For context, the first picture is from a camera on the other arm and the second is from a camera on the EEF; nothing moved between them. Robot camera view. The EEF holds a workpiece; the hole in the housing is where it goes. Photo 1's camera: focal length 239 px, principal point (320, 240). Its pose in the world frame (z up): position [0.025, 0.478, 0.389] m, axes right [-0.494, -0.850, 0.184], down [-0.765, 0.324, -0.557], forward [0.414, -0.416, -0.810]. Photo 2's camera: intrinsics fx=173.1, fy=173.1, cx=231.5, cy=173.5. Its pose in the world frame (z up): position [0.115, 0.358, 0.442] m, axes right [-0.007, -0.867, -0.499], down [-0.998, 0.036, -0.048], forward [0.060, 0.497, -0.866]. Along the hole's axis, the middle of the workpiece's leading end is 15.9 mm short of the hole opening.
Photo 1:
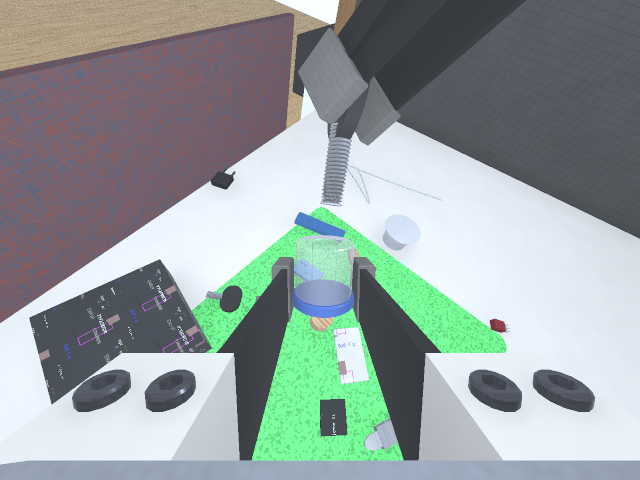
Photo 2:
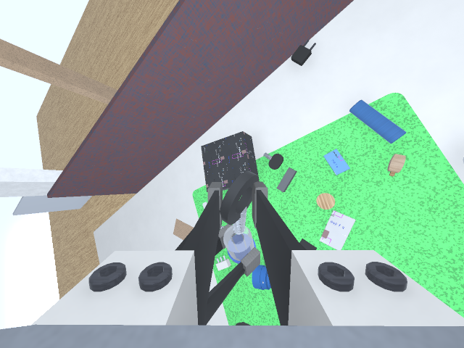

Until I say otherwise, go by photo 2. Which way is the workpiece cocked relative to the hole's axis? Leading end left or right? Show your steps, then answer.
Leading end at (238, 229)
50 mm back along its center line: (240, 192)
If it were straight, that would be at (226, 193)
The difference has a component of 13.7 px right
At about 1.63 px/mm, that's 13.7 / 1.63 = 8.4 mm
Its tail end leans asin(8.4 / 50) = 10° that way, so its leading end points left
Answer: Left
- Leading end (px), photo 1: (330, 205)
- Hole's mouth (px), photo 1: (324, 241)
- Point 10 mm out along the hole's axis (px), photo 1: (325, 219)
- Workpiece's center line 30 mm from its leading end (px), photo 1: (341, 133)
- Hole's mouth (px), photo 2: (237, 237)
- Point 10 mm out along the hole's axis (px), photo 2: (235, 232)
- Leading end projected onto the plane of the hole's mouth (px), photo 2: (241, 236)
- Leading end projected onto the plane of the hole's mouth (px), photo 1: (329, 240)

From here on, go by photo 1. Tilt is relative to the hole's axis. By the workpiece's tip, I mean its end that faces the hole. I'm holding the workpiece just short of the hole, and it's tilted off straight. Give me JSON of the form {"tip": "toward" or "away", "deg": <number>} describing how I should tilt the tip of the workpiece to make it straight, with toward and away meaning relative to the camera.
{"tip": "away", "deg": 8}

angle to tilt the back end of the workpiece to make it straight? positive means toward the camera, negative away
+8°
